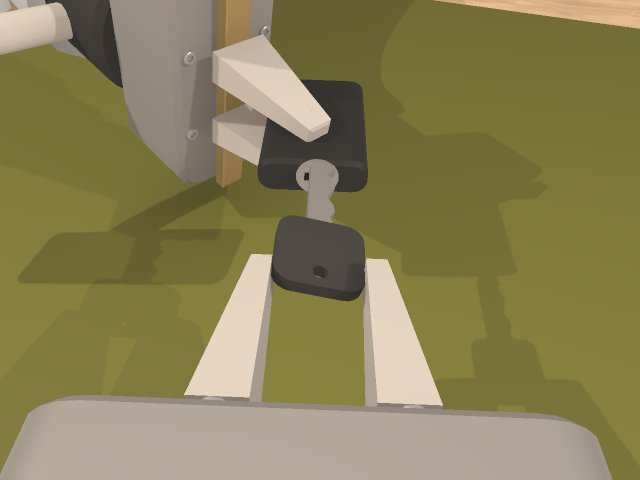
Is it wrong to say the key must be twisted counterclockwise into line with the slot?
No
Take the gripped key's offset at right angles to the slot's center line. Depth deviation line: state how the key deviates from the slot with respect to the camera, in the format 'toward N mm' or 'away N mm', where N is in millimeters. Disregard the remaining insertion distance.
toward 6 mm
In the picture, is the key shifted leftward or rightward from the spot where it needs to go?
It's shifted rightward.
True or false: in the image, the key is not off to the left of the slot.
True
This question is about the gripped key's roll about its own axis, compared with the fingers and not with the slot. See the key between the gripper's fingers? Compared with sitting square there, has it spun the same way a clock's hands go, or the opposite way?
It has spun the same way as a clock's hands, by 13°.
